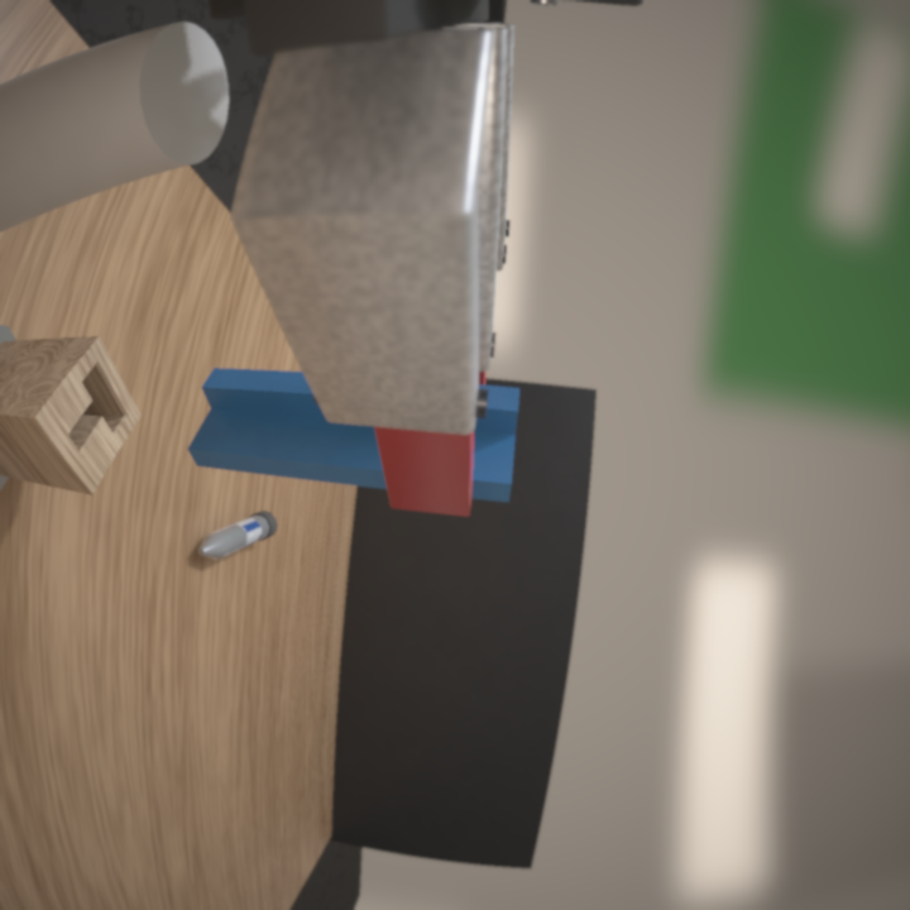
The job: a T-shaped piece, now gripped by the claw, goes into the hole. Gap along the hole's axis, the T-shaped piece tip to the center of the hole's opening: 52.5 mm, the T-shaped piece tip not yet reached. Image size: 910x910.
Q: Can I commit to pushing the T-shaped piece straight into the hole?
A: Yes. It's lined up and straight, so slide it straight in.
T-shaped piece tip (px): [209, 426]
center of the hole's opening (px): [94, 416]
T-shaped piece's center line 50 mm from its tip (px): [363, 440]
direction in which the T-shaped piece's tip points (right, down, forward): [-0.99, -0.10, 0.08]
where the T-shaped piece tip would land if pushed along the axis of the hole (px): [94, 416]
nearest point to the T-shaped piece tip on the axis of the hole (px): [209, 426]
